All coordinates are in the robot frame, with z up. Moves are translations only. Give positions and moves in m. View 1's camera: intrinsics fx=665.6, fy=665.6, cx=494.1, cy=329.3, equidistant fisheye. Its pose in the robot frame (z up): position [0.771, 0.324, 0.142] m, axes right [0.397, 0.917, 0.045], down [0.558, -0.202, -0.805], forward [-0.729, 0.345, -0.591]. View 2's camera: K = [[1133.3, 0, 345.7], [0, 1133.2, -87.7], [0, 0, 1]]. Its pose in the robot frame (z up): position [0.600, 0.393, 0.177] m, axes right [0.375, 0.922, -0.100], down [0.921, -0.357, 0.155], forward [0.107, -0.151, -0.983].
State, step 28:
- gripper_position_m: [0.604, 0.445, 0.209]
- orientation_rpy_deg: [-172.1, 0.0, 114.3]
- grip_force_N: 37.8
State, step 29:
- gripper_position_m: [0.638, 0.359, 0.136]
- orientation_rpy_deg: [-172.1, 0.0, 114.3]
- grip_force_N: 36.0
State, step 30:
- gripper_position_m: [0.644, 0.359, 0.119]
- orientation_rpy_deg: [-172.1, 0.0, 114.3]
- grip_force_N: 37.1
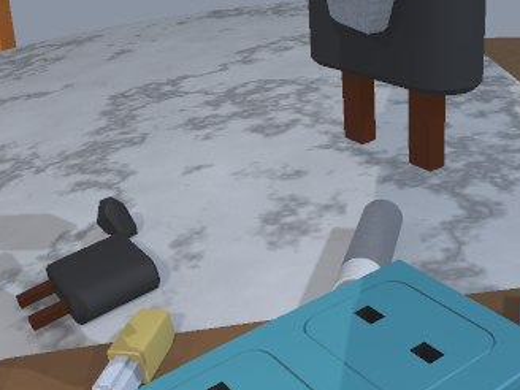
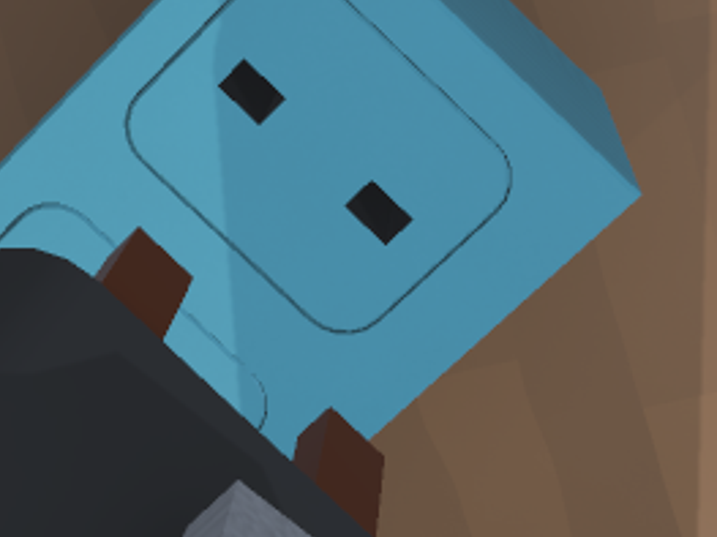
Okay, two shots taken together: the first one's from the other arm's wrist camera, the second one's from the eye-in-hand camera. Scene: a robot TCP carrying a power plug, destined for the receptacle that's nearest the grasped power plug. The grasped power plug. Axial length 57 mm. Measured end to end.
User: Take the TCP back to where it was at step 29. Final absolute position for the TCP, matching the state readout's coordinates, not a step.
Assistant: [0.638, 0.359, 0.136]
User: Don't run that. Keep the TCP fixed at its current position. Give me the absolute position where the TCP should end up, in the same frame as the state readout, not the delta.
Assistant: [0.644, 0.359, 0.119]
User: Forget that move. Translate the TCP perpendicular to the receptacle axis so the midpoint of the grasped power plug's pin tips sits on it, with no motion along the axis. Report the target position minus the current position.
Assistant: [0.000, 0.000, 0.000]
